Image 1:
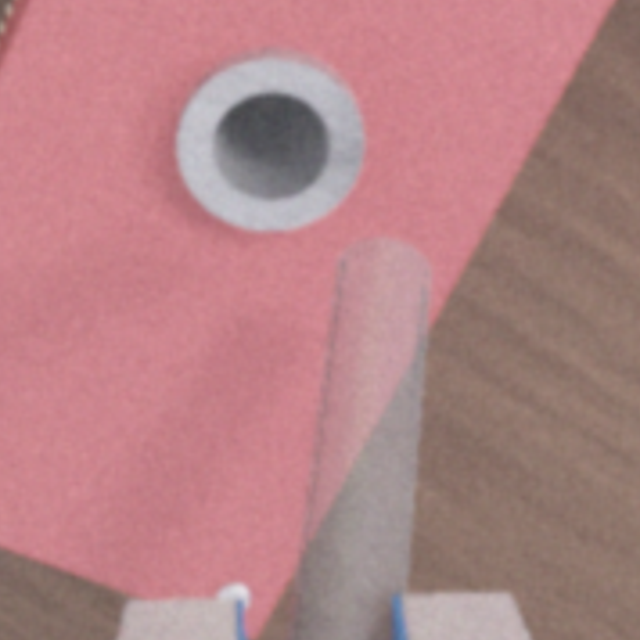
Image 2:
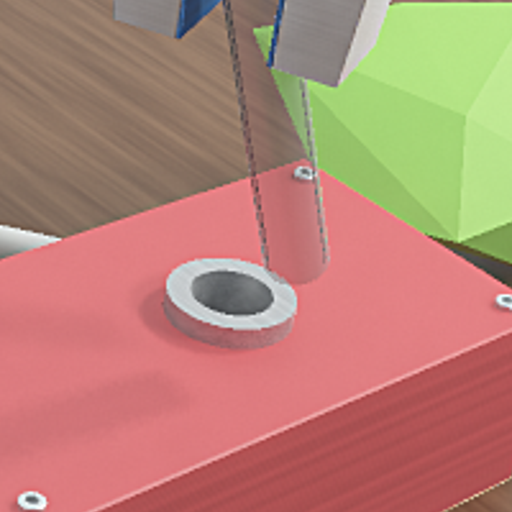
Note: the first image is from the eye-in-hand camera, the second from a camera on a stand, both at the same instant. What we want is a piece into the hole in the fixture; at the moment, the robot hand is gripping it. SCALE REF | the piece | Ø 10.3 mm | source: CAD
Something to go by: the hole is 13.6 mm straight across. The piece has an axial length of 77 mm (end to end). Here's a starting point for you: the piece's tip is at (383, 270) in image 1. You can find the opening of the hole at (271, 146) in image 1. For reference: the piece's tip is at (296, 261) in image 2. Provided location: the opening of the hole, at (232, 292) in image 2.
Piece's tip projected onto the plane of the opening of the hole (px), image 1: (373, 211)
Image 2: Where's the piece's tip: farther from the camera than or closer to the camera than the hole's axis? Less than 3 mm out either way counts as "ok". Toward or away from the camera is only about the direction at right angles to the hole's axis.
Closer
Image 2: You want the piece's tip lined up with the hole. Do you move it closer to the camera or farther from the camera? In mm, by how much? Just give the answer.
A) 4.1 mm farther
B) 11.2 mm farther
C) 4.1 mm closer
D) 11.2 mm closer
B
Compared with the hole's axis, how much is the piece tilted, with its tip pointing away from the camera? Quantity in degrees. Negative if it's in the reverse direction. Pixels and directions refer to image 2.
+17
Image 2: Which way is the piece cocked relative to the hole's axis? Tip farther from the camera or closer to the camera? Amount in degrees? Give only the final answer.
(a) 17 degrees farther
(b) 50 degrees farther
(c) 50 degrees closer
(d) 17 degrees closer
a
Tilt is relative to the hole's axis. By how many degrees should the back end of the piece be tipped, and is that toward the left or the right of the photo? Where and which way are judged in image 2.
13°, toward the right.
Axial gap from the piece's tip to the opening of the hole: 14.5 mm
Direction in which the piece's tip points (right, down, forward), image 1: [0.13, -0.64, 0.76]
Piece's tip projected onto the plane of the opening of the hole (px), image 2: (281, 339)
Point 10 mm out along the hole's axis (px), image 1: (273, 184)
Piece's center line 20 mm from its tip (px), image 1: (367, 418)
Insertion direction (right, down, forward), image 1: [-0.01, -0.35, 0.94]
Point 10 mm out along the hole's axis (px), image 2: (241, 239)
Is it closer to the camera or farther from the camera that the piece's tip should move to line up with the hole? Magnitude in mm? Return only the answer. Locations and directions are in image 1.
9.7 mm closer
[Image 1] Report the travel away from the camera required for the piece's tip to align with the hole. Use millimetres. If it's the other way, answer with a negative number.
-9.7
